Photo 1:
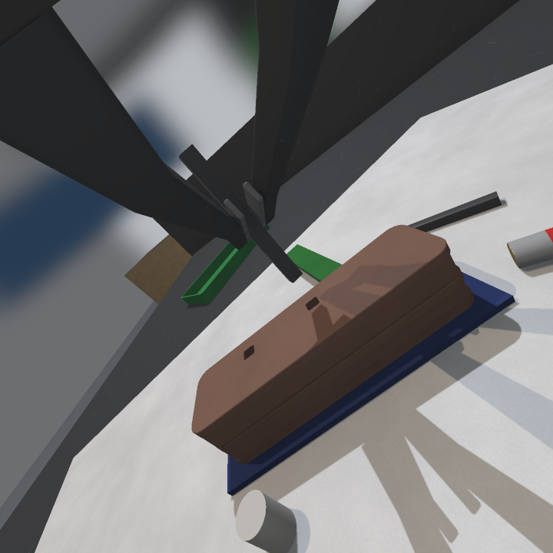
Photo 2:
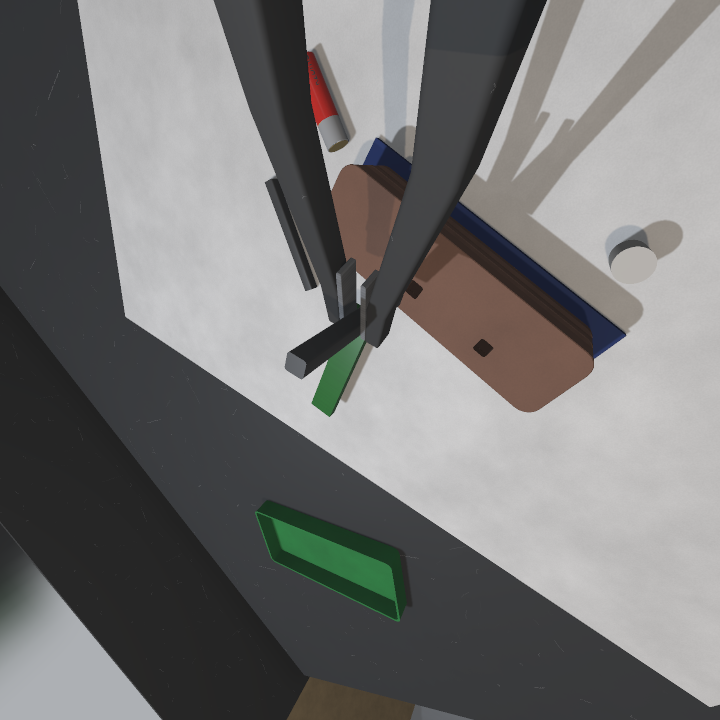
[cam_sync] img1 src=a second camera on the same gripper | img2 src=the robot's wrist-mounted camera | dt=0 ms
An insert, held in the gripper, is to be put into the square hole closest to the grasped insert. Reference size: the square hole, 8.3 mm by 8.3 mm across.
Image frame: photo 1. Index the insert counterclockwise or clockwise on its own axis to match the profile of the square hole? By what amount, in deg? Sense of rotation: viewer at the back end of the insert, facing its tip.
14° clockwise

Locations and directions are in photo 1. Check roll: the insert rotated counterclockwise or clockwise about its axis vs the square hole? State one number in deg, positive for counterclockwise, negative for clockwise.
14

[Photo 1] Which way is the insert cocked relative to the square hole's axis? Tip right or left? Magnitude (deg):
1° right

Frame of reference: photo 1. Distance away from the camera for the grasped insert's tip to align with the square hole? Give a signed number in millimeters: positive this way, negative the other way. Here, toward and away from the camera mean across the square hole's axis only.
-0.2

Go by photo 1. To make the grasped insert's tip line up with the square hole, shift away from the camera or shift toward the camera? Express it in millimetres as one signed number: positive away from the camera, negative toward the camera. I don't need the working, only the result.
-0.2
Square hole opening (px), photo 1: (312, 303)
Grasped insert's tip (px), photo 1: (295, 276)
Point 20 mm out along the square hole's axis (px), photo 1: (292, 280)
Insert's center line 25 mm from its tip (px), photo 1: (267, 244)
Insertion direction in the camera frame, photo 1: [0.61, 0.69, 0.39]
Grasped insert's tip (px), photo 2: (394, 296)
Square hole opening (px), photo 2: (413, 289)
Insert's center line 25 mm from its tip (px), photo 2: (372, 312)
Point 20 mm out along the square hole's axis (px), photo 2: (399, 299)
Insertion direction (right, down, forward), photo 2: [0.49, -0.41, 0.77]
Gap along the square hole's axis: 20.3 mm
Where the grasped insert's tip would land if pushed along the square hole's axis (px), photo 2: (409, 287)
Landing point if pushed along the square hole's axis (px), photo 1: (315, 300)
